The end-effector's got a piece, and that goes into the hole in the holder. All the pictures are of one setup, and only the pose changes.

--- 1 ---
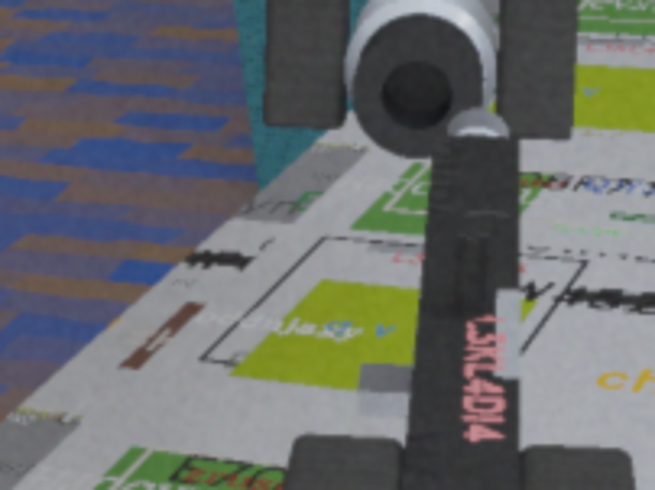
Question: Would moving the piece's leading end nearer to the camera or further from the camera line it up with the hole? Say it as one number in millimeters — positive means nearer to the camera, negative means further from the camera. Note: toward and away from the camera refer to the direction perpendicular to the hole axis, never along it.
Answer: 2
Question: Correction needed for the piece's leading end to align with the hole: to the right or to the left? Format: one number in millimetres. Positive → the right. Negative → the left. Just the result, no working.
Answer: -7
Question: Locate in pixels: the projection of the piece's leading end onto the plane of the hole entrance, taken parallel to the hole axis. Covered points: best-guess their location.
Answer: x=478, y=117

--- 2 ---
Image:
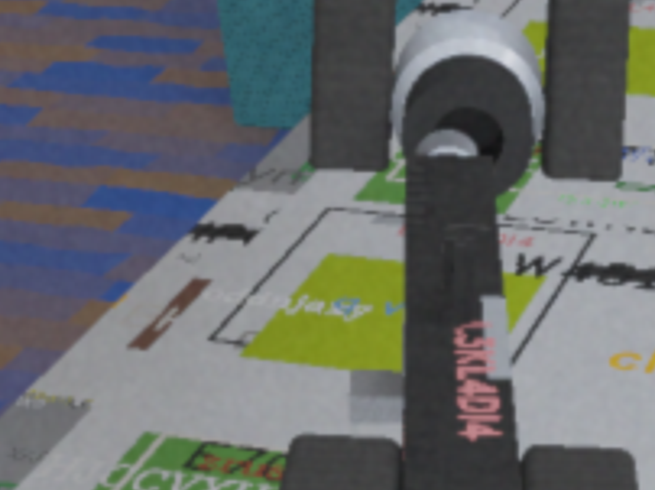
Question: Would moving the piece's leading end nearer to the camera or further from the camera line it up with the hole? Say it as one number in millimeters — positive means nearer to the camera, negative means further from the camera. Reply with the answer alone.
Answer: 1
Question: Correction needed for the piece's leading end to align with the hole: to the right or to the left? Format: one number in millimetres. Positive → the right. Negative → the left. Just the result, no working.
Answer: 2
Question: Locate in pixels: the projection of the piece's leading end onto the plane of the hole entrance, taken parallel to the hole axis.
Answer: x=447, y=149

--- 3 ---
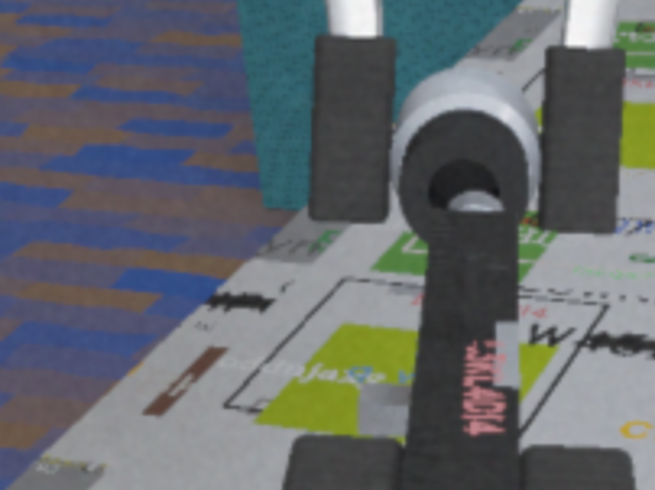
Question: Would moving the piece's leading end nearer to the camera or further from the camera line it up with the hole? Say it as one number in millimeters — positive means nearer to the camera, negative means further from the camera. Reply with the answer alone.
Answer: 2
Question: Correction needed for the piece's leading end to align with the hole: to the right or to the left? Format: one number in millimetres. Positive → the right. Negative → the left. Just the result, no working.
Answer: -1
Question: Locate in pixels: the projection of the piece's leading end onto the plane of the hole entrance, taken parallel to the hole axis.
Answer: x=475, y=210

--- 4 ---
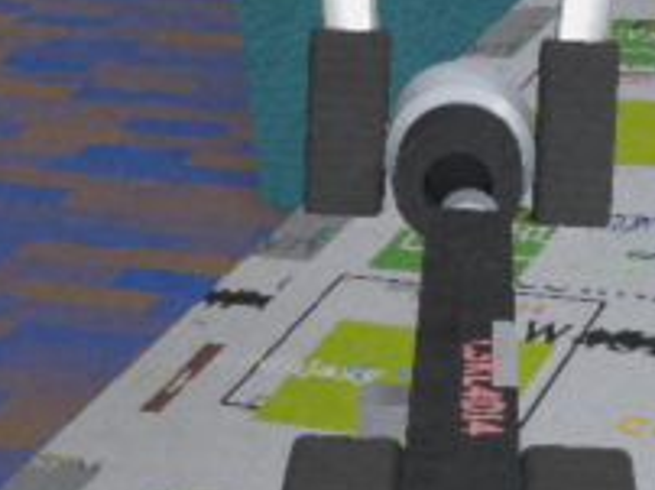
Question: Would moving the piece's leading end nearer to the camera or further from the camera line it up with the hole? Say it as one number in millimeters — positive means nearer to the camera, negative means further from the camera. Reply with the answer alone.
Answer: 2
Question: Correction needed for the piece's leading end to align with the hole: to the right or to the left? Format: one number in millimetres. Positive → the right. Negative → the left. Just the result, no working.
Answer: -1
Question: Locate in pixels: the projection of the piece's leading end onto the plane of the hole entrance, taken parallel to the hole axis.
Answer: x=469, y=206

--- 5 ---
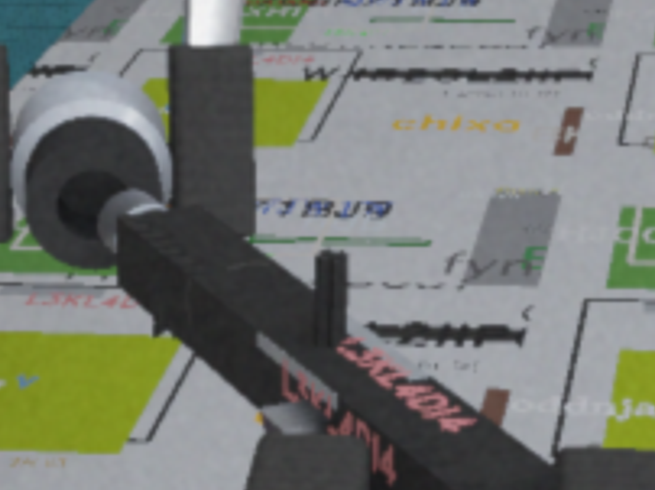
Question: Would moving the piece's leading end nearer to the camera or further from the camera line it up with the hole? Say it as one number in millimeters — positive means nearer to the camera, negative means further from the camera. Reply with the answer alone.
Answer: 1
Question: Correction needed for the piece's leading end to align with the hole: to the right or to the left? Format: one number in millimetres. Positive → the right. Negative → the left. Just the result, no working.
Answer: -3
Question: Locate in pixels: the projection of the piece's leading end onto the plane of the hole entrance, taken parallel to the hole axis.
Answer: x=126, y=208

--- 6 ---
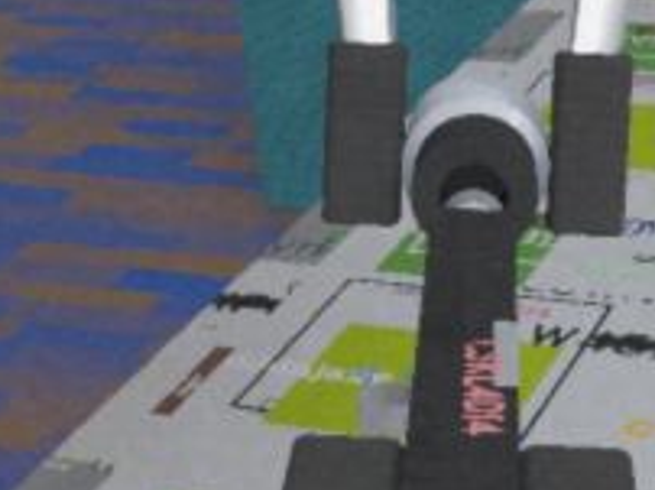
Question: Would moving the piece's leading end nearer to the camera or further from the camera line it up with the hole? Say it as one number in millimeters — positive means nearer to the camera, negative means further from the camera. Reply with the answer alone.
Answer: 0
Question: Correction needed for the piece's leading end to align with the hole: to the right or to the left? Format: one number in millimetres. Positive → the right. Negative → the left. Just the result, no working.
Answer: 0
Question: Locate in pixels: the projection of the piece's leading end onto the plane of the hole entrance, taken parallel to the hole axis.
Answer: x=474, y=196

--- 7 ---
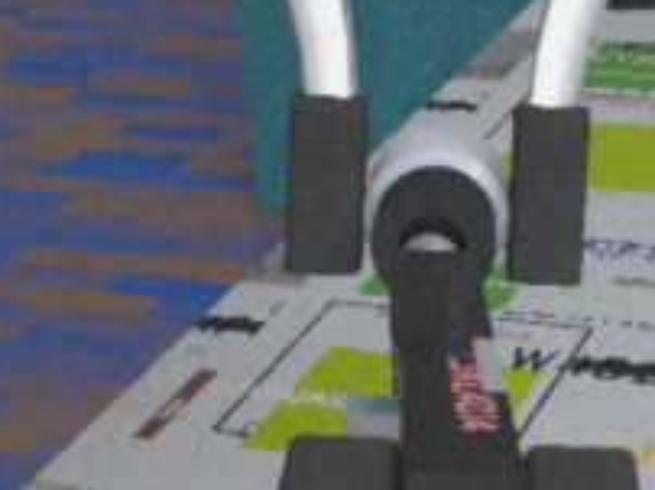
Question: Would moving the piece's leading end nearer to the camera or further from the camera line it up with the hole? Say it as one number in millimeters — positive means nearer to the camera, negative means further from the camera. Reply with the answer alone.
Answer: -1
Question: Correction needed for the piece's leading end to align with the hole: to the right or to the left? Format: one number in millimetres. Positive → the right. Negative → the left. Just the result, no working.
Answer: 0
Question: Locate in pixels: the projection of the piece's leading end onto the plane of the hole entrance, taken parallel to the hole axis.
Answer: x=432, y=236

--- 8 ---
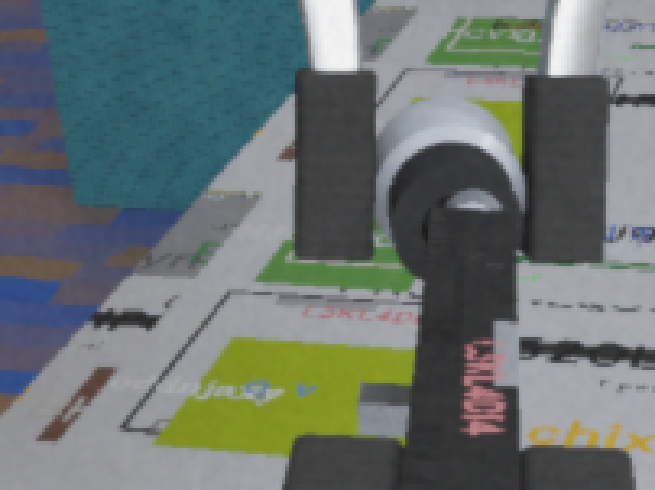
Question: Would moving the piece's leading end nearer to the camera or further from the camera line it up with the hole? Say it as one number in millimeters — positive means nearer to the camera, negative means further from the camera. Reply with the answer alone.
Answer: -1
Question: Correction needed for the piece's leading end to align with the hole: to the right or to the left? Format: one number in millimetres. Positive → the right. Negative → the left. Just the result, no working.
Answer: -2
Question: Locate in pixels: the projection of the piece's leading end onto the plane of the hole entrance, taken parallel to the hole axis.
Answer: x=472, y=217
